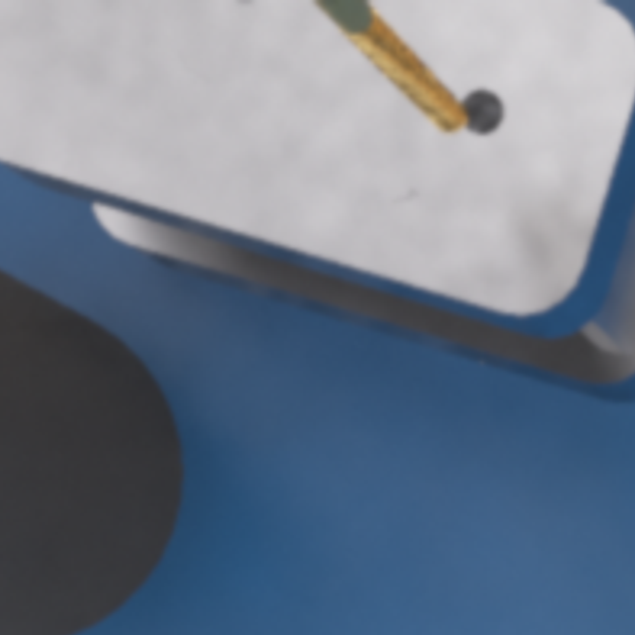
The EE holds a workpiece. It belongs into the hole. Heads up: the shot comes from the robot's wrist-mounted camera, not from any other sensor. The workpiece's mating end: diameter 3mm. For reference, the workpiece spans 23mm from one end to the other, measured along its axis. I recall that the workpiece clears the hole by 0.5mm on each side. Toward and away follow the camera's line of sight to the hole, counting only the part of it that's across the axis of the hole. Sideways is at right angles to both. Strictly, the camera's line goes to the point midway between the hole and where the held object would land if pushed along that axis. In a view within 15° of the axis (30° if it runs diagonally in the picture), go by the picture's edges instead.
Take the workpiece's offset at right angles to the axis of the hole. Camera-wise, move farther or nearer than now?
Farther
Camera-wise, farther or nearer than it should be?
Nearer
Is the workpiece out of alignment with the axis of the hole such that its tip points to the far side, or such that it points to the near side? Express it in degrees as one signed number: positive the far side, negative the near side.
1
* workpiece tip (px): (450, 116)
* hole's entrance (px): (481, 112)
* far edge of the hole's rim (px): (465, 95)
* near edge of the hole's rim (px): (497, 128)
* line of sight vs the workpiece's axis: 39°
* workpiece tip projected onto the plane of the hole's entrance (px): (501, 169)
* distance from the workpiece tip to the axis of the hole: 5 mm
